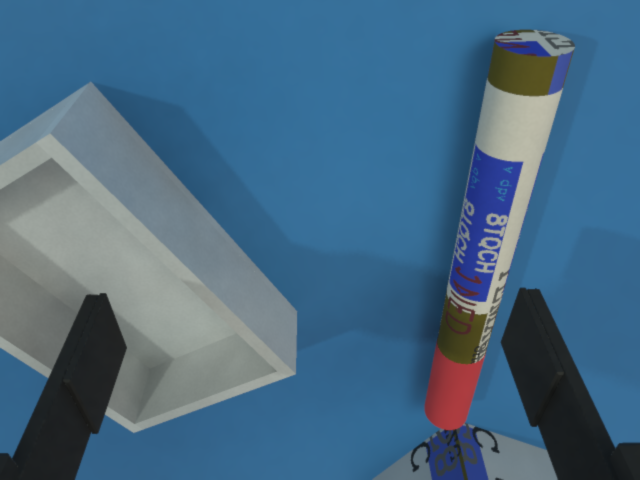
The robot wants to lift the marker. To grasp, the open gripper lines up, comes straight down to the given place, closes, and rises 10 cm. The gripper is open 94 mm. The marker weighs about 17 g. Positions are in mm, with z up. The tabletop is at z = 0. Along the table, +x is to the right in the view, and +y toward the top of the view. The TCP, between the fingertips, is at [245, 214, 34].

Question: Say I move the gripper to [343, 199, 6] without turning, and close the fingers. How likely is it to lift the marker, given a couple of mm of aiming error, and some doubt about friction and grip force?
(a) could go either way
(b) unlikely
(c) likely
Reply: b
